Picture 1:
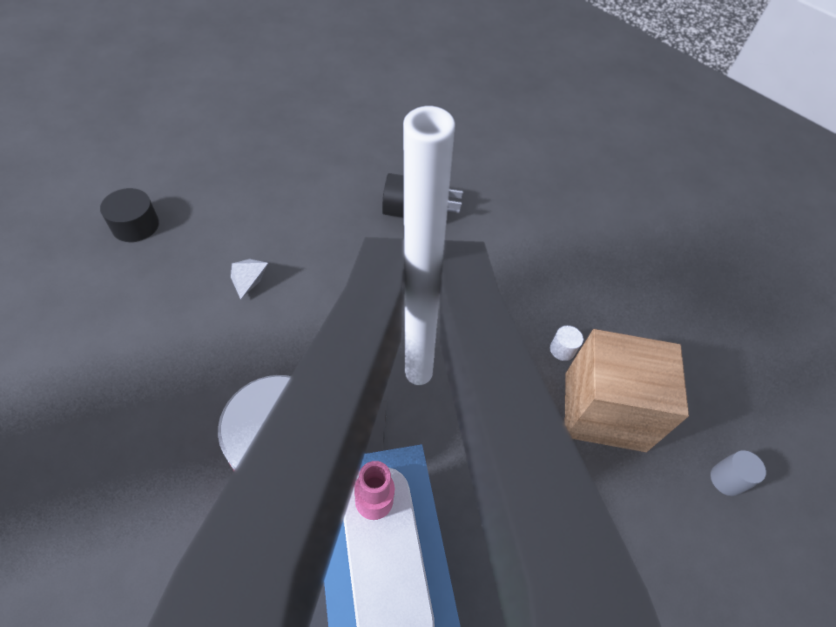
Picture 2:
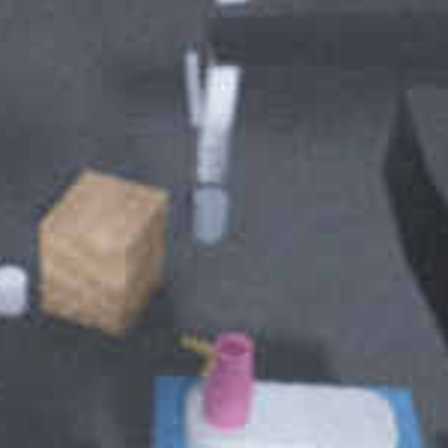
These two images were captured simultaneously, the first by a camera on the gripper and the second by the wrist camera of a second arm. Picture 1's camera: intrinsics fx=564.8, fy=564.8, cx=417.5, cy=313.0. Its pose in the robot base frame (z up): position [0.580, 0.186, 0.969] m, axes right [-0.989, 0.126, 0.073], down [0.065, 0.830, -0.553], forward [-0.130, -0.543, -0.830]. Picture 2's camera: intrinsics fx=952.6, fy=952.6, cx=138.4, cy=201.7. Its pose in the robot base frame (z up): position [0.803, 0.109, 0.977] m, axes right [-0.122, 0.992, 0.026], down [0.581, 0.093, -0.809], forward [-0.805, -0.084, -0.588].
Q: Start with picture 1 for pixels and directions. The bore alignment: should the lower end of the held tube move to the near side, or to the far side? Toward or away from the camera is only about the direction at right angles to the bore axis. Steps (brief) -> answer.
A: Picture 1: bottom at [419, 372], bore at [374, 476]
Picture 2: bottom at [210, 174], bore at [234, 346]
Let g be the gap along the axis, d the offset away from picture 1's camera, and s the offset to the right in picture 1
s ≈ 11.4 mm
In picture 1 it looks 31.3 mm out along the axis: 0.3 g + 0.95 d - 0.08 s = 31.3
In picture 2 it looks 51.1 mm out along the axis: 0.72 g + 0.11 d + 0.69 s = 51.1
Solving: g = 57.6 mm, d = 15.7 mm
Final answer: Near side
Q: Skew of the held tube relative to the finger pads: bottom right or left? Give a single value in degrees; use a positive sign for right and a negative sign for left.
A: 0
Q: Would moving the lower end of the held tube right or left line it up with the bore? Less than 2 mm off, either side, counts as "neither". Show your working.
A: Bottom at [419, 372], bore at [374, 476]
Gap along the axis ≈ 57.8 mm
Pushed straight in, it lands at [408, 440]
Its miss has a component of 29.4 px right
Scale that way ≈ 2.57 px/mm
Offset = 29.4 / 2.57 = 11.4 mm
Final answer: Left
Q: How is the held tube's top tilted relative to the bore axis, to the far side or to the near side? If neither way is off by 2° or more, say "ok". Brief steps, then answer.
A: Bottom at [419, 372]
50 mm back along its center line: [422, 281]
If it were straight, that would be at [434, 274]
The difference has a component of 7.2 px to the near side
At about 3.34 px/mm, that's 7.2 / 3.34 = 2.2 mm
Its top leans asin(2.2 / 50) = 3° that way, so its bottom points to the far side
Final answer: Near side
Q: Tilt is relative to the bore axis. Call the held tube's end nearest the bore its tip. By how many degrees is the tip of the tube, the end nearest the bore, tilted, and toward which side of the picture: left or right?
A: 3° to the right
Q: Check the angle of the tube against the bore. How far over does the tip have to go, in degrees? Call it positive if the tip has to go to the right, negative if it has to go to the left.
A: -3°
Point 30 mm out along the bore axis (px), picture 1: [375, 448]
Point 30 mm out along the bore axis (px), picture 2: [242, 277]
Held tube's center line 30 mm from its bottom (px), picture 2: [220, 92]
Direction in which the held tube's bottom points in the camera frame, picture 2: [-0.05, 0.77, 0.64]
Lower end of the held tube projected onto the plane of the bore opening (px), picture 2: [198, 313]
